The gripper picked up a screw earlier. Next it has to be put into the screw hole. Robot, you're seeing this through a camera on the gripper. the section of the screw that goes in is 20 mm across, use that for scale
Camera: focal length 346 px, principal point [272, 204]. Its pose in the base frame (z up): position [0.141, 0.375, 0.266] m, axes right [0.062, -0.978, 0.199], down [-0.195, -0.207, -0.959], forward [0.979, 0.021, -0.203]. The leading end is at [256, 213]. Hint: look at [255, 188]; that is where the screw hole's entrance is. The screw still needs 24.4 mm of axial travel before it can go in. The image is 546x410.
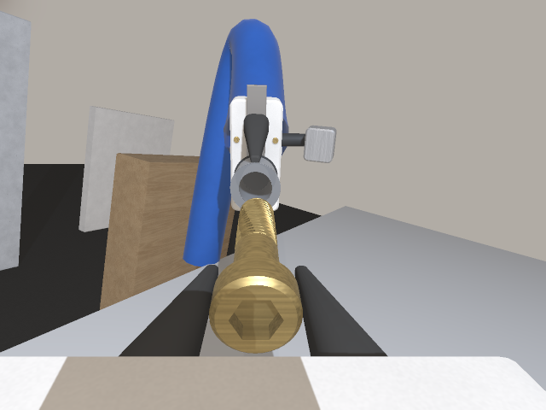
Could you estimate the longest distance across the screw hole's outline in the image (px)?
33 px
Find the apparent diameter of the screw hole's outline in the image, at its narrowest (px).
33 px
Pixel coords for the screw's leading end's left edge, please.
[240, 213]
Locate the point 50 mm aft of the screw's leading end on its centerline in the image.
[256, 255]
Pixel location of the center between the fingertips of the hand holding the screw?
[256, 271]
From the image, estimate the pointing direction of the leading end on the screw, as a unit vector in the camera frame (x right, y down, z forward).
[-0.04, -0.35, 0.94]
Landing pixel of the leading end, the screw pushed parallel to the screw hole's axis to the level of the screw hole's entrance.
[256, 204]
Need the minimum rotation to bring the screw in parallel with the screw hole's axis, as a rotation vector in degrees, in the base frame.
[-1, 8, -2]
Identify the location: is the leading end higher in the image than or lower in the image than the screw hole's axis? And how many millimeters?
Lower, 10.6 mm
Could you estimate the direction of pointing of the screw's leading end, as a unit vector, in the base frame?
[0.98, 0.13, 0.14]
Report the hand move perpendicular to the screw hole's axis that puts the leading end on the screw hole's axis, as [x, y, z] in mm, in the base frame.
[-0.2, 2.8, 10.3]
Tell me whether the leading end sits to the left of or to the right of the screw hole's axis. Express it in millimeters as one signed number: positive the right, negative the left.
0.7
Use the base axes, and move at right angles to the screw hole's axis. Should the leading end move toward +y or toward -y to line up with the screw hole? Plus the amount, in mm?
+y, 2.8 mm
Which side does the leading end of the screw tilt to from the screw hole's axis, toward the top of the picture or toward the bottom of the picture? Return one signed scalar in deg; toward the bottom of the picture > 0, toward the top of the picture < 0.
-9
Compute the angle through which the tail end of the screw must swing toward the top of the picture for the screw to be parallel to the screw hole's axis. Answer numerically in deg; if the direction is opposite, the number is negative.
9
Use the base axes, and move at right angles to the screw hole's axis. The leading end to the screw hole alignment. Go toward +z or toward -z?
+z
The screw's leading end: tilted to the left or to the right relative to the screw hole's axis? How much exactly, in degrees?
0 deg
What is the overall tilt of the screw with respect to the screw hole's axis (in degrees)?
9 deg
